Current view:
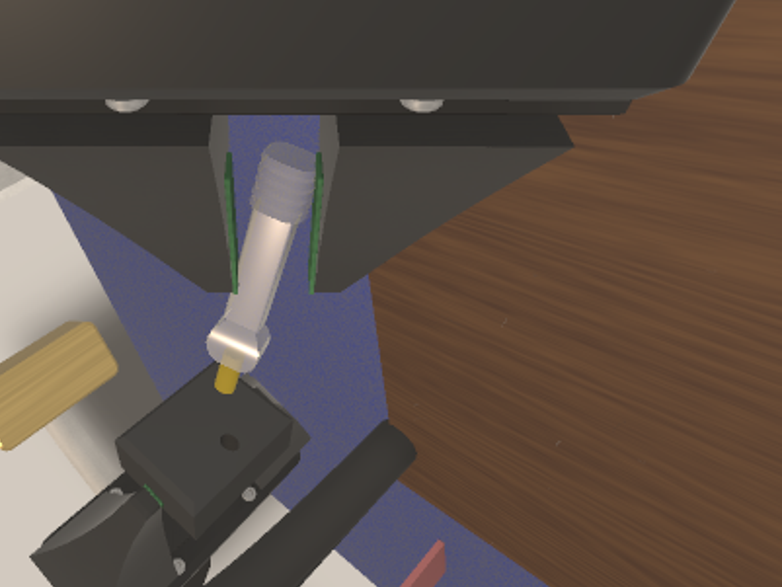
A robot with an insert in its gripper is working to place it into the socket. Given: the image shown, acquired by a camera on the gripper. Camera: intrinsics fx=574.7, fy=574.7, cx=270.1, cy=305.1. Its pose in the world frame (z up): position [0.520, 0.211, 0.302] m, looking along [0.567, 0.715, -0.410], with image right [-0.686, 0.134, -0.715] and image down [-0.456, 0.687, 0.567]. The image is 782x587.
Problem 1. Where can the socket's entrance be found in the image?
(229, 442)
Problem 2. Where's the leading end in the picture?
(224, 388)
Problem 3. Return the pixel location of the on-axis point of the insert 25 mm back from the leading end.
(247, 309)
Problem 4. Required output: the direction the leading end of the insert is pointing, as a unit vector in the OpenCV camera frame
[-0.25, 0.74, 0.62]
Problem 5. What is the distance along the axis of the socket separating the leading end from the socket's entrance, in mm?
19.8
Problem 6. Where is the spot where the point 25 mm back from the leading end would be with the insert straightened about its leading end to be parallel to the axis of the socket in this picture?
(224, 316)
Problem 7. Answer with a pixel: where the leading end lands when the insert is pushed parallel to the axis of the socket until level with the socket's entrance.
(224, 432)
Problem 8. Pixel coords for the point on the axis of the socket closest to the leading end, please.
(230, 398)
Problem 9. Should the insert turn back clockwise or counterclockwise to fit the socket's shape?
clockwise
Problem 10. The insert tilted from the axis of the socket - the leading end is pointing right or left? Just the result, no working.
left
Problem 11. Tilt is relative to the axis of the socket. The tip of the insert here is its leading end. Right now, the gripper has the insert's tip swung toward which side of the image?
Left
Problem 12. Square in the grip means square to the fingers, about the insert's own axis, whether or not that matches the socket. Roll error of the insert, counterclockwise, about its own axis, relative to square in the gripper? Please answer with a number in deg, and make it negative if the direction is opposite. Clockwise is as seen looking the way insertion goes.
-20.3
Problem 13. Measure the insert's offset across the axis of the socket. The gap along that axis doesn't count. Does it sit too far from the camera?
Yes.
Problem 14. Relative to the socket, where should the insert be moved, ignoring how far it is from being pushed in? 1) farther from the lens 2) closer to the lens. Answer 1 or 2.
2
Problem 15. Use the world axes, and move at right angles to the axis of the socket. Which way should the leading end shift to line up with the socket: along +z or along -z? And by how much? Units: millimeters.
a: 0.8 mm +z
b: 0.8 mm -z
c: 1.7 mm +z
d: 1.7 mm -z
a
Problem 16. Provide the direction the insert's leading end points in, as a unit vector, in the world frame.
[0.19, 0.92, 0.34]
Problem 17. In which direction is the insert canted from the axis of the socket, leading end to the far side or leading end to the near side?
near side
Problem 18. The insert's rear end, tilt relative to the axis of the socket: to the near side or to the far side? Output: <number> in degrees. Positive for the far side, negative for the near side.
6.0
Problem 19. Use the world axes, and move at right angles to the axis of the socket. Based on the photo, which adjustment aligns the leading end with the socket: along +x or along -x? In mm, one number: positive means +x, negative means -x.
-3.1
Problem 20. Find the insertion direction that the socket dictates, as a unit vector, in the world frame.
[0.14, 0.98, 0.13]
